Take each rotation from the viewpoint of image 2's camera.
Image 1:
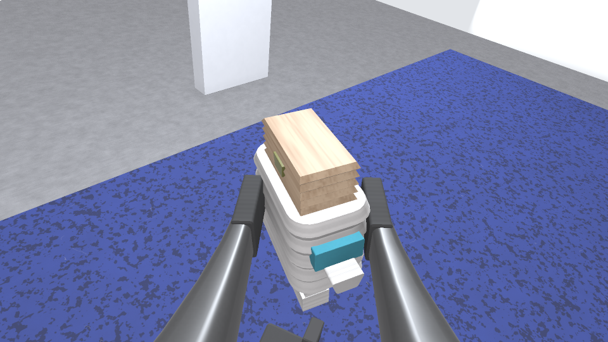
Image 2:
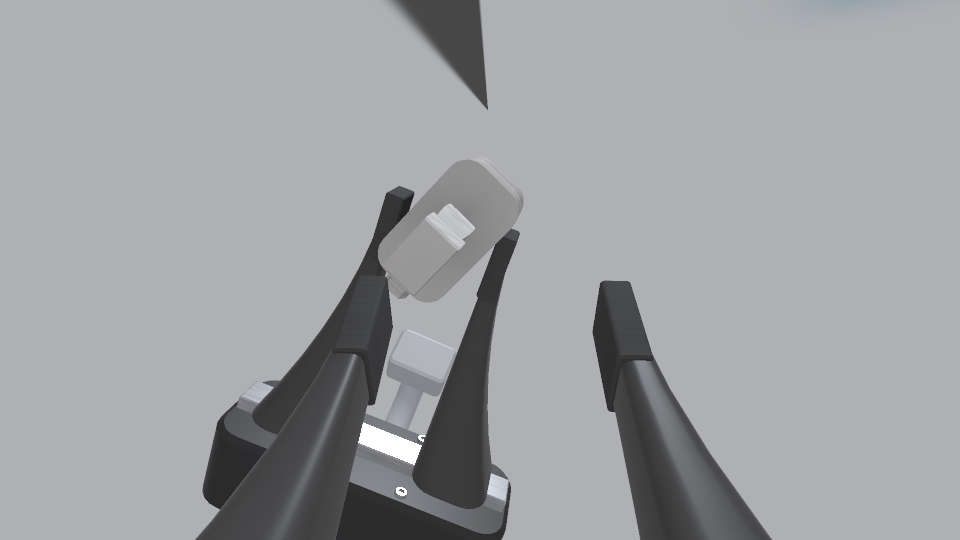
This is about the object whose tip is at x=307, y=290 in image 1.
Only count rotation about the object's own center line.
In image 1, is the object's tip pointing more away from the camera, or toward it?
away

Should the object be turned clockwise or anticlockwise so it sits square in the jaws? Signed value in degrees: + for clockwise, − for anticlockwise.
-23.8

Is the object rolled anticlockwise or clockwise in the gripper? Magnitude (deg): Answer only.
23.8 degrees clockwise
